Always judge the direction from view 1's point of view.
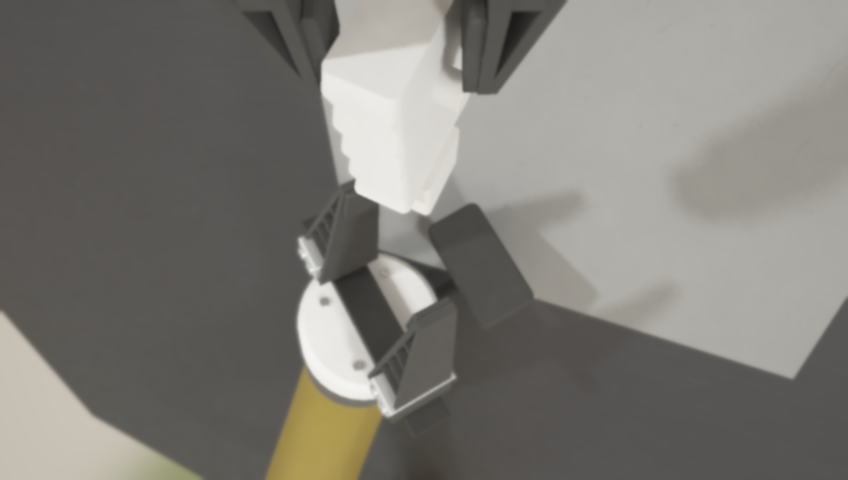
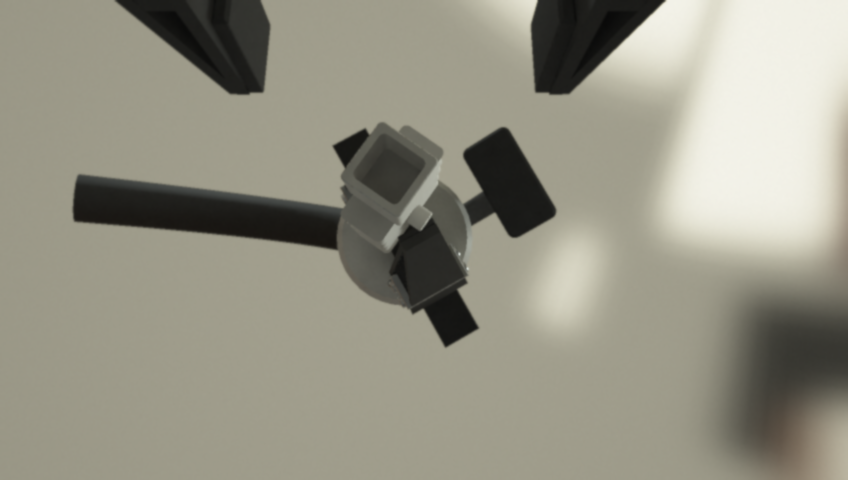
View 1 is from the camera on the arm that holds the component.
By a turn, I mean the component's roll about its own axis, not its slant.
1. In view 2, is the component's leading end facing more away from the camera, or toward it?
Toward
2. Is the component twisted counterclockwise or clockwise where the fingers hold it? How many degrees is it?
26° clockwise
